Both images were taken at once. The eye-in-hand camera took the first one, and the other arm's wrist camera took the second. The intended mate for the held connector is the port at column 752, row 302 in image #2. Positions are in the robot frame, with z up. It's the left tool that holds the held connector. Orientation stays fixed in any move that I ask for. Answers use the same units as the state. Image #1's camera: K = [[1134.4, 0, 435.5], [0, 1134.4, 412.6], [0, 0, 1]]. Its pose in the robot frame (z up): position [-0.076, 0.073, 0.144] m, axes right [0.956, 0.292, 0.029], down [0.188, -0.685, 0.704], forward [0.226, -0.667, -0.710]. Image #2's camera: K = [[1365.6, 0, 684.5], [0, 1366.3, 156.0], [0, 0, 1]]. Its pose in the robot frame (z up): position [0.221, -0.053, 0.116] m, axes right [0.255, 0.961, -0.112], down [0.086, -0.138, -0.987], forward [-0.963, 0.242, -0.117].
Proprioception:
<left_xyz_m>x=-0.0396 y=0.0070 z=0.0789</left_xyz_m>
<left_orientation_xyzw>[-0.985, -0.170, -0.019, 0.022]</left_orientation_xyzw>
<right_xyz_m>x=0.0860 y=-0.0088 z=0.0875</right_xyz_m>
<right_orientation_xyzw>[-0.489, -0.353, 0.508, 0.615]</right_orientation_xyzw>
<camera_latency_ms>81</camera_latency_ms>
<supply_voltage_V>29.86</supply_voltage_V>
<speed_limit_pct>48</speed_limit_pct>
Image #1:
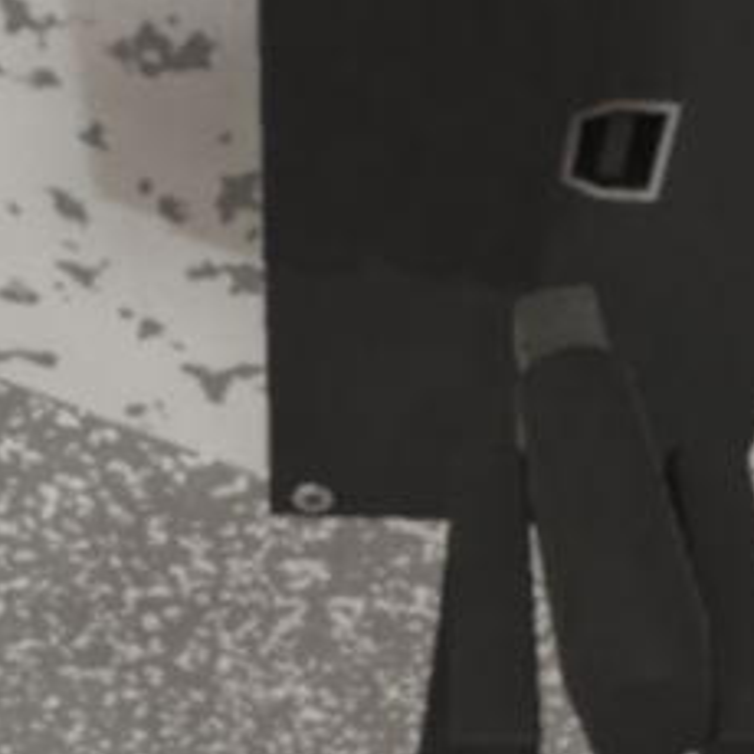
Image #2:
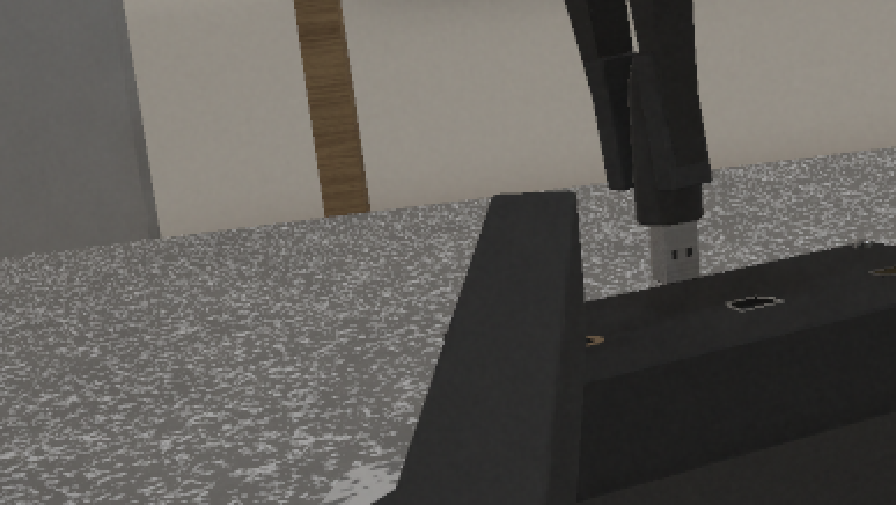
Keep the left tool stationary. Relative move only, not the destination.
x=0.0000 y=0.0000 z=0.0000
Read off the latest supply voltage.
29.86 V
